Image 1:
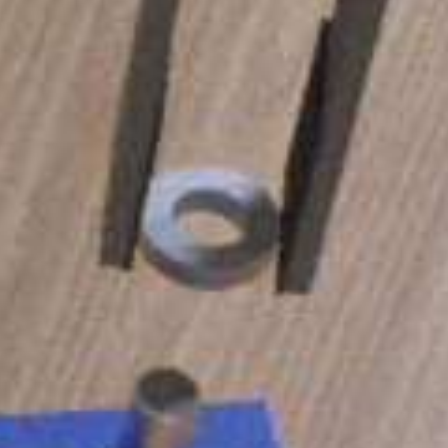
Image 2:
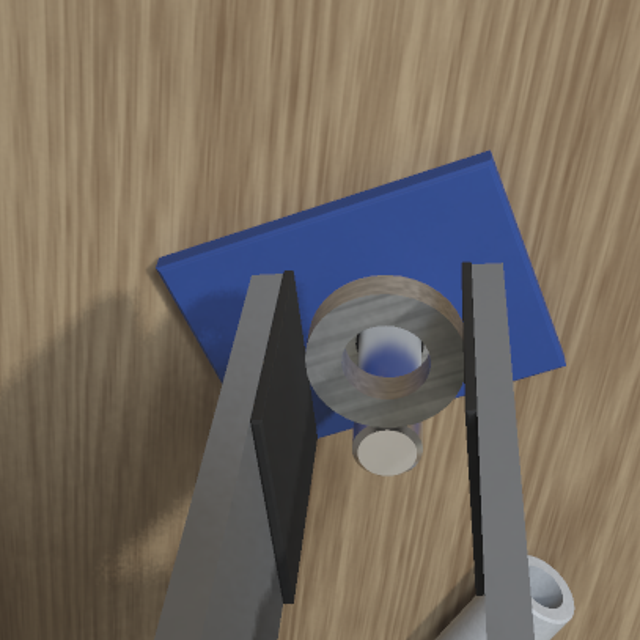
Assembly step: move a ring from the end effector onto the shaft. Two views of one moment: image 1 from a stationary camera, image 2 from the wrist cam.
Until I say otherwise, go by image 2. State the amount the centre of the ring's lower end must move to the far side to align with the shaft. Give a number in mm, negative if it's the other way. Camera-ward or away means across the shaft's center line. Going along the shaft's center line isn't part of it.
22
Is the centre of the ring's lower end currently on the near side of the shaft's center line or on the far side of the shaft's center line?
Near side
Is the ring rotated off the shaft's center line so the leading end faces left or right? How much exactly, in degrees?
1° right
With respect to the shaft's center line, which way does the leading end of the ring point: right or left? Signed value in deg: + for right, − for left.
1
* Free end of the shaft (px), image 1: (168, 391)
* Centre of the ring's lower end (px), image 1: (204, 240)
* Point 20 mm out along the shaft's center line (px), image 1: (196, 289)
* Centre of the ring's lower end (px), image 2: (387, 341)
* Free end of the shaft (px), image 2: (387, 453)
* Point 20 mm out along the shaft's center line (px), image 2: (384, 564)
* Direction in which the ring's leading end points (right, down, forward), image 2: [-0.01, -0.54, 0.84]
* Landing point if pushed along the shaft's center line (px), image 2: (388, 315)
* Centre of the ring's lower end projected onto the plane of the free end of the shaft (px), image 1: (196, 268)
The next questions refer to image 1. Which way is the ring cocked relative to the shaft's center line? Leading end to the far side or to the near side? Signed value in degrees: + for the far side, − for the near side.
-1
